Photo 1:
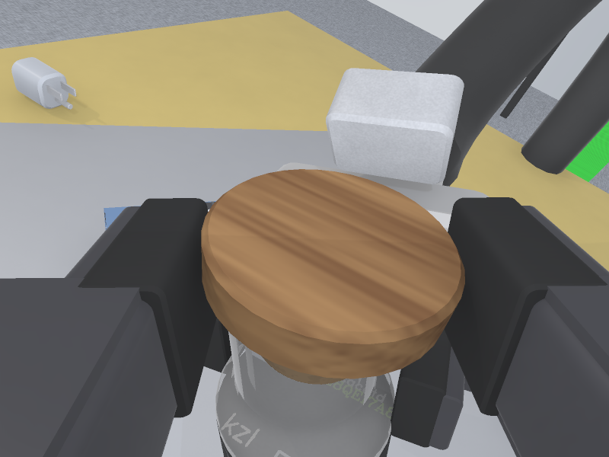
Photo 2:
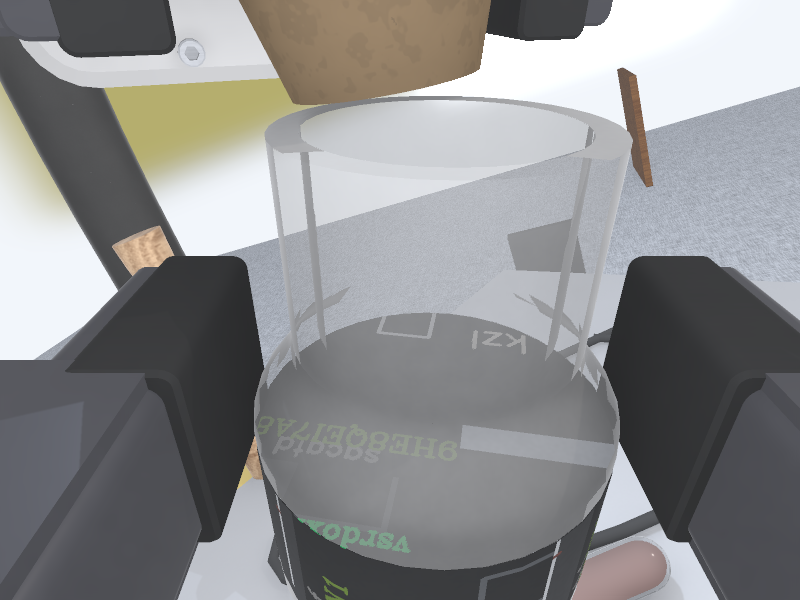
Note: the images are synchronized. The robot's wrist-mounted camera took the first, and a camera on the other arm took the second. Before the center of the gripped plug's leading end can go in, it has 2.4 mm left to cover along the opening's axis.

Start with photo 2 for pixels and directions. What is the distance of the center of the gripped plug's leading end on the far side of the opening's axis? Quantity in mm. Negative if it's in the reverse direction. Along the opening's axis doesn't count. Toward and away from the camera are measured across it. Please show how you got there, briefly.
Photo 2: leading end at (385, 83), opening at (444, 125)
Photo 1: leading end at (312, 329), opening at (305, 290)
Let g be the gap along the axis, d the offset away from photo 2's camera, and s the offset to the right in photo 2
s ≈ -6.8 mm
In photo 2 it looks 4.9 mm out along the axis: 0.98 g + 0.21 d + 0.01 s = 4.9
In photo 1 it looks -7.4 mm out along the axis: 0.75 g - 0.6 d + 0.26 s = -7.4
Solving: g = 2.4 mm, d = 12.4 mm
Final answer: +12.4

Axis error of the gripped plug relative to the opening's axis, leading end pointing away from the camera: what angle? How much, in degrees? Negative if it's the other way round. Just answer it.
-1

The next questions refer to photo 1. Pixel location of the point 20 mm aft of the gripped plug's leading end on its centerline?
(330, 252)

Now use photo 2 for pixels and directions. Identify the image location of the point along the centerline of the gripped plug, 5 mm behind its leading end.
(377, 38)

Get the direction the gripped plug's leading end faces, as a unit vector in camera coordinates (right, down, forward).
[0.16, 0.86, 0.48]

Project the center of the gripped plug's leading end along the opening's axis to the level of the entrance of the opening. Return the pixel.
(385, 103)

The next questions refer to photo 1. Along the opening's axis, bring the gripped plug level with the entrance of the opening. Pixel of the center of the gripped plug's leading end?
(312, 338)

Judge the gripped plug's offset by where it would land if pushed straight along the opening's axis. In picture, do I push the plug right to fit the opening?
No

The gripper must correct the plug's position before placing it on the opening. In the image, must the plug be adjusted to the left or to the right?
To the left
